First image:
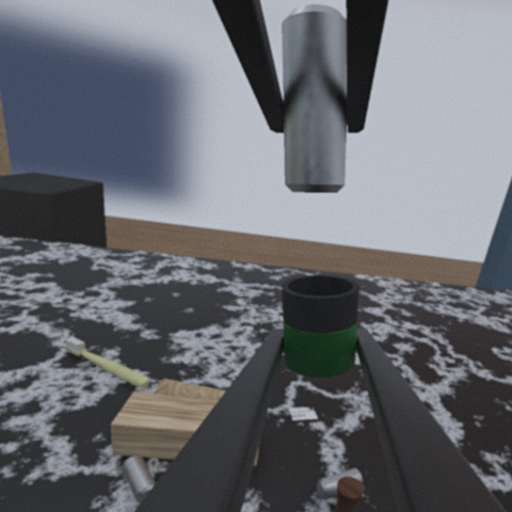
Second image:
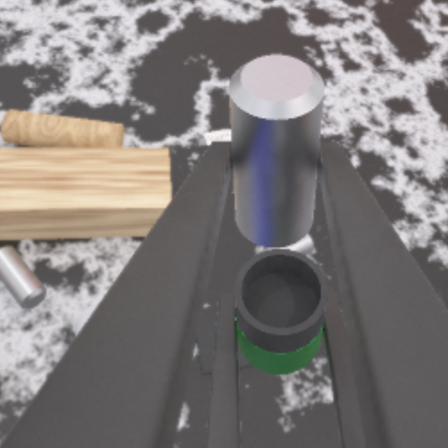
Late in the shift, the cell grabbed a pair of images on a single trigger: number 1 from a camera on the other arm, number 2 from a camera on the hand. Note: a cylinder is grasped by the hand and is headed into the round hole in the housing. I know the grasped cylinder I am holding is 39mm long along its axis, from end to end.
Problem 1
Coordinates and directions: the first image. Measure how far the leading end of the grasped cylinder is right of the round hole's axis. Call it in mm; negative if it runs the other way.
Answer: -1.7
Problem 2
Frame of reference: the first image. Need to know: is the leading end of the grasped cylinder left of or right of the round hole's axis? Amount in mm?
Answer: left, 1.7 mm
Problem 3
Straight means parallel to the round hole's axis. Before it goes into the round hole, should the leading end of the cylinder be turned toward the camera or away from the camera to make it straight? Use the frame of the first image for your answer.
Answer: away
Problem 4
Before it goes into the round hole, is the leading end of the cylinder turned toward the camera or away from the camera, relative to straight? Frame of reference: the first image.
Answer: toward
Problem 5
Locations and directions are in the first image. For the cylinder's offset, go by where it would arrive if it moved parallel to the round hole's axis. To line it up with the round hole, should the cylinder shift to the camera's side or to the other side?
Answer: the camera's side
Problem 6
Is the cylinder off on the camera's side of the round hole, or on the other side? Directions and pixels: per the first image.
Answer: the other side
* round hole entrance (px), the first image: (320,285)
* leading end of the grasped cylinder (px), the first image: (314,192)
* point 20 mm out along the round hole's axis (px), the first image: (321,212)
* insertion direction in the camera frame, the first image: [-0.01, 0.92, 0.39]
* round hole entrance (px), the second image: (281,289)
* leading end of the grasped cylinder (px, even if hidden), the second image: (274,221)
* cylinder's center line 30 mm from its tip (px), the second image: (276,116)
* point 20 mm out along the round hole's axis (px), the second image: (283,244)
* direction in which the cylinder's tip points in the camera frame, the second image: [0.00, 0.72, 0.70]
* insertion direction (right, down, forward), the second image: [-0.01, 0.67, 0.74]
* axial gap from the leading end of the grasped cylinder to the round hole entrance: 24.8 mm
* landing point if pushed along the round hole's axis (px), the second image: (272,280)
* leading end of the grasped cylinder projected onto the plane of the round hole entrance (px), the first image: (314,282)
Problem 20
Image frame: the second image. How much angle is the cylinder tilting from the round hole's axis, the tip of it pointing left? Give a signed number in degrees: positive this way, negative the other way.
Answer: 0
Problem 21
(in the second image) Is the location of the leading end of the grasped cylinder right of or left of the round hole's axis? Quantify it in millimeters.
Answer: left, 2.0 mm
